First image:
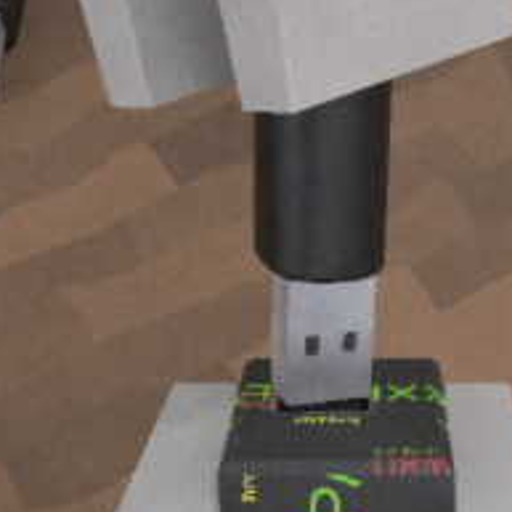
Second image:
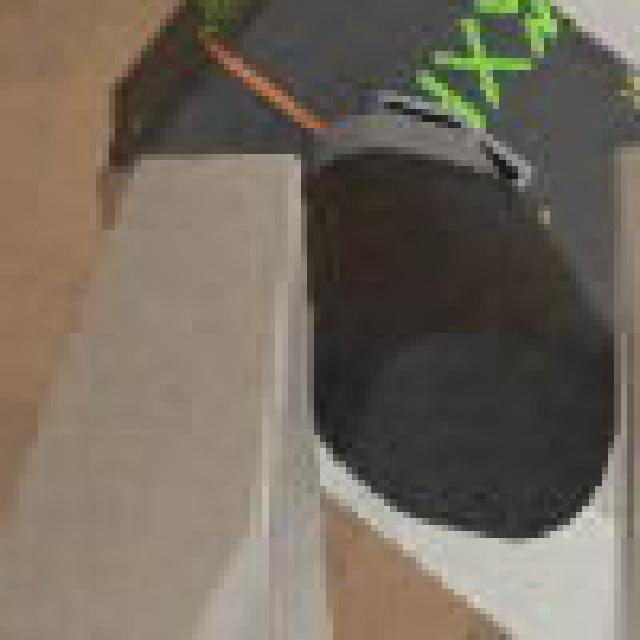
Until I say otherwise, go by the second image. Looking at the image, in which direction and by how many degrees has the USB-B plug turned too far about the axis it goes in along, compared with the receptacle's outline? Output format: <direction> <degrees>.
counterclockwise 22
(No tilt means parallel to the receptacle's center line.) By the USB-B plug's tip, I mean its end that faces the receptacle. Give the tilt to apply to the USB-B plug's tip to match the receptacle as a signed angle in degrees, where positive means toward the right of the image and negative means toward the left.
+3°
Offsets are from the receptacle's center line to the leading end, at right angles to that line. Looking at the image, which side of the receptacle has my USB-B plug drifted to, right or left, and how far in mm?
Left, 1.4 mm
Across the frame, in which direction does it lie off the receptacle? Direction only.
left
